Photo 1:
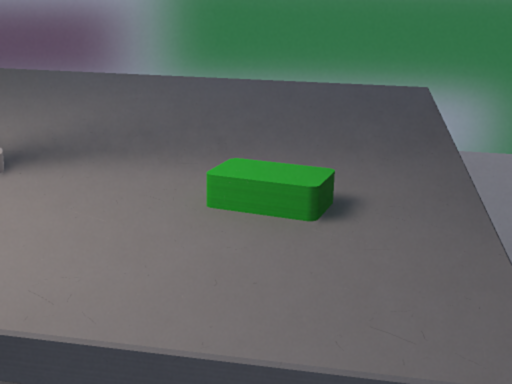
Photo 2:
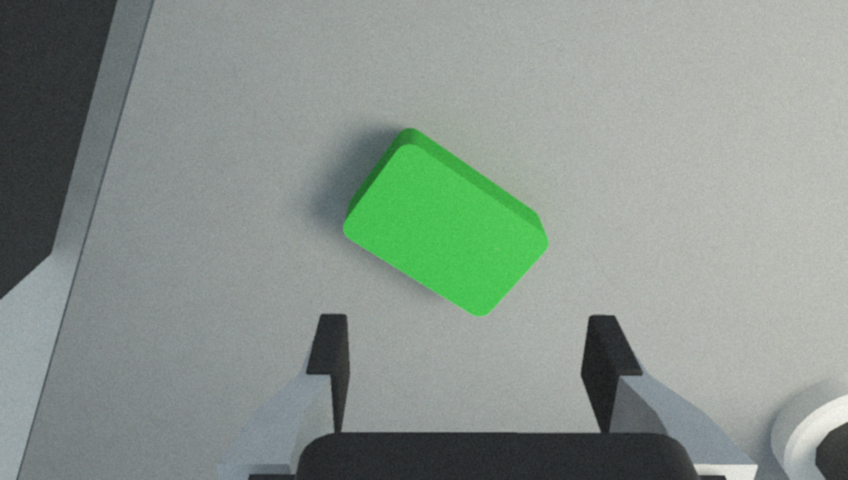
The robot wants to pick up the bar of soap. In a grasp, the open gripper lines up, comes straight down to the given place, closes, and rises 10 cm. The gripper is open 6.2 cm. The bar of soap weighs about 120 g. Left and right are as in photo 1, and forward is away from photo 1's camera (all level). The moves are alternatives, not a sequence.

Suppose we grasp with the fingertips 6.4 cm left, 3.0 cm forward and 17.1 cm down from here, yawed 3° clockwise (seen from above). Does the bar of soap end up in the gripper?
No

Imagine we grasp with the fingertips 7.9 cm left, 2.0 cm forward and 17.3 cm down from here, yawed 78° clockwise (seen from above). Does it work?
No

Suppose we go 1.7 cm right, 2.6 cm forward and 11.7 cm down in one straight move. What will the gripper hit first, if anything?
Nothing

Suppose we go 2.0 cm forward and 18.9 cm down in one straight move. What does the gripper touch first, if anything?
The bar of soap

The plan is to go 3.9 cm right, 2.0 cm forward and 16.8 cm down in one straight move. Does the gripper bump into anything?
Yes.

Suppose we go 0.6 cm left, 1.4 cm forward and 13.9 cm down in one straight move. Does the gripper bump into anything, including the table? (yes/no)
no
